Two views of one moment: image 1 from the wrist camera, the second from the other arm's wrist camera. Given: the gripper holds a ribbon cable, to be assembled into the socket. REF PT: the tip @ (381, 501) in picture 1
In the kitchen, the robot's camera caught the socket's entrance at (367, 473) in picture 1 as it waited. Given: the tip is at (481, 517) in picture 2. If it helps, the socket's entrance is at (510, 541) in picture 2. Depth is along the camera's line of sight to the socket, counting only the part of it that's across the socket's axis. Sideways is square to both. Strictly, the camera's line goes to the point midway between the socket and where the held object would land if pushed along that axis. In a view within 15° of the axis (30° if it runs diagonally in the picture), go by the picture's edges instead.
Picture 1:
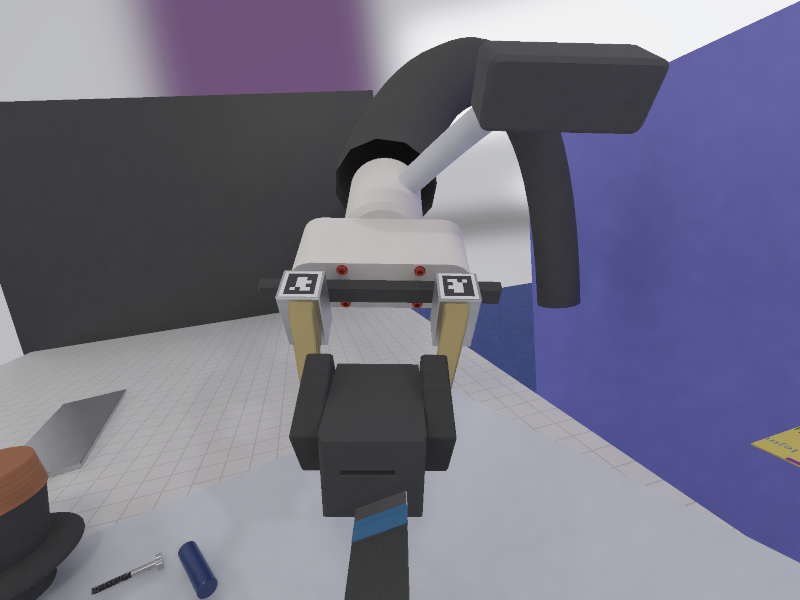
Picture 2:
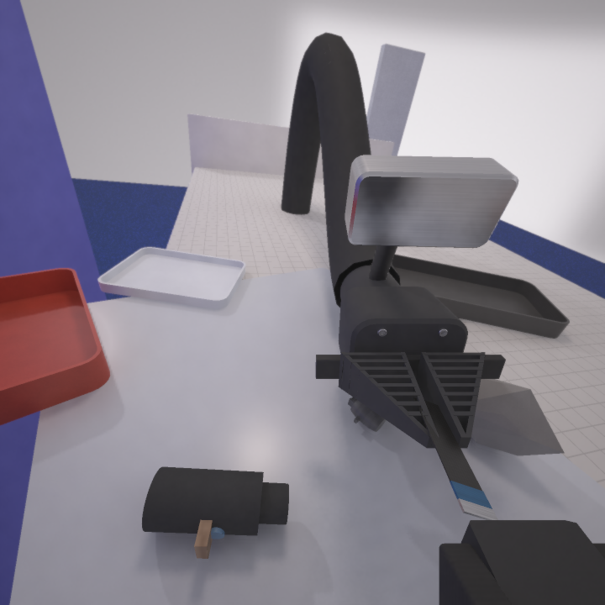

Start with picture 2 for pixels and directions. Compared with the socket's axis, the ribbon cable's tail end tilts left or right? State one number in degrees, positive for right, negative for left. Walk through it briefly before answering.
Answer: Tip at (481, 517)
50 mm back along its center line: (425, 401)
If it were straight, that would be at (423, 405)
The difference has a component of 3.9 px right
At about 2.11 px/mm, that's 3.9 / 2.11 = 1.8 mm
Its tail end leans asin(1.8 / 50) = 2° that way, so its tip points left
Answer: 2
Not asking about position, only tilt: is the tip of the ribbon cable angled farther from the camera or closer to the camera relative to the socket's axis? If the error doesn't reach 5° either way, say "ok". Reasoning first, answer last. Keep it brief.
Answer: Tip at (481, 517)
50 mm back along its center line: (425, 401)
If it were straight, that would be at (423, 405)
The difference has a component of 3.0 px closer to the camera
At about 1.53 px/mm, that's 3.0 / 1.53 = 2.0 mm
Its tail end leans asin(2.0 / 50) = 2° that way, so its tip points farther from the camera
Answer: ok
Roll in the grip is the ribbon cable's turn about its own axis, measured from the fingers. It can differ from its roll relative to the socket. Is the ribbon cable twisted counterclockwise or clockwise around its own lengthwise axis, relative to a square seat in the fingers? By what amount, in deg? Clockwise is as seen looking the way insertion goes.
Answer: Counterclockwise, 26°
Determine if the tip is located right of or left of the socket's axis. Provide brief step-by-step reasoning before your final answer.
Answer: Tip at (481, 517), socket at (510, 541)
Gap along the axis ≈ 7.7 mm
Pushed straight in, it lands at (495, 545)
Its miss has a component of 15.3 px left
Scale that way ≈ 3.43 px/mm
Offset = 15.3 / 3.43 = 4.5 mm
Answer: Left
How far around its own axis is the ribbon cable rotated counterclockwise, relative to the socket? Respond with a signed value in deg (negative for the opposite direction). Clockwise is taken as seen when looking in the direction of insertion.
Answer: 26
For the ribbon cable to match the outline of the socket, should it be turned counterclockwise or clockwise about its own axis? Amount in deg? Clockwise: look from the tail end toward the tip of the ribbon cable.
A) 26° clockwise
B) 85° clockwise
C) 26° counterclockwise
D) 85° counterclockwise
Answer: A
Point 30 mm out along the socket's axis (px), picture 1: (358, 584)
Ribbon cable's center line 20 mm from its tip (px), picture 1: (377, 575)
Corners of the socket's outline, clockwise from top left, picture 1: (340, 471), (395, 471), (394, 475), (340, 475)
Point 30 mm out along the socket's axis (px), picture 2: (461, 453)
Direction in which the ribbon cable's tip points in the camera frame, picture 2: [-0.01, 0.47, -0.88]
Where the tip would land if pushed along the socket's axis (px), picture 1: (382, 478)
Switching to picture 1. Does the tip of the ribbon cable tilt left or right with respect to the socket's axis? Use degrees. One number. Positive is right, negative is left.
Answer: 1
